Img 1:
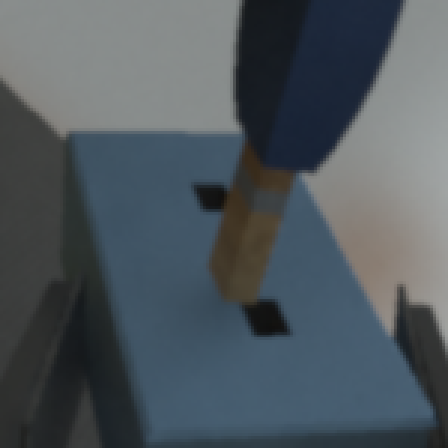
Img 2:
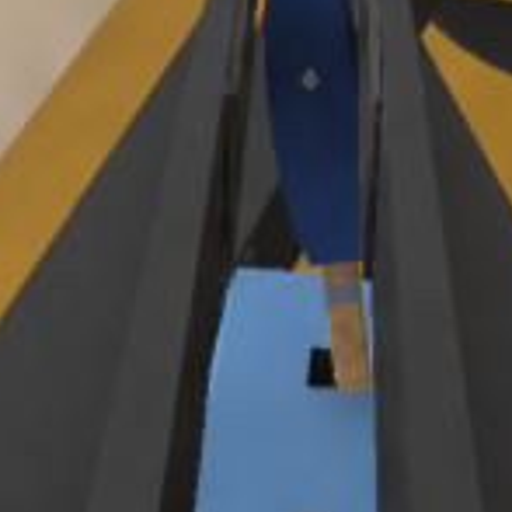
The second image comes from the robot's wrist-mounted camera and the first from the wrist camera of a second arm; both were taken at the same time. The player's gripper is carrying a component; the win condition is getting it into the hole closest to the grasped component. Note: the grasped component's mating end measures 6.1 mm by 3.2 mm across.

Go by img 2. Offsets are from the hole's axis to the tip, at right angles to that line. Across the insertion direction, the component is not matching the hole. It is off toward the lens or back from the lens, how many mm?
Toward the lens, 3.2 mm.
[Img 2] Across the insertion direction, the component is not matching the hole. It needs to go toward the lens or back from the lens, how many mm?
Back from the lens, 3.2 mm.
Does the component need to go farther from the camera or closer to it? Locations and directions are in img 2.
Farther from the camera, by 3.2 mm.
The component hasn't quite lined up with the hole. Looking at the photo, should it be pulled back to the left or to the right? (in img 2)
It should be pulled back to the left.
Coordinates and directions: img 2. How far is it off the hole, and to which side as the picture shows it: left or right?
2.6 mm to the right
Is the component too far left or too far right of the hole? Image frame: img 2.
right
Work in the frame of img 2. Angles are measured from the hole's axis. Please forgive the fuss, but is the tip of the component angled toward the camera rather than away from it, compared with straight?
Yes
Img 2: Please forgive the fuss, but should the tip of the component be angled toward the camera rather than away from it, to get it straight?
No
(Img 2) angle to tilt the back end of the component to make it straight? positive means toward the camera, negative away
+3°
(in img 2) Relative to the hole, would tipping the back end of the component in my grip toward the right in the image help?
Yes
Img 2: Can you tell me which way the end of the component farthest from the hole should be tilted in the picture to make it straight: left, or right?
Right
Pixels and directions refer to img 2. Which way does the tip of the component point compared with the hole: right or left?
Right
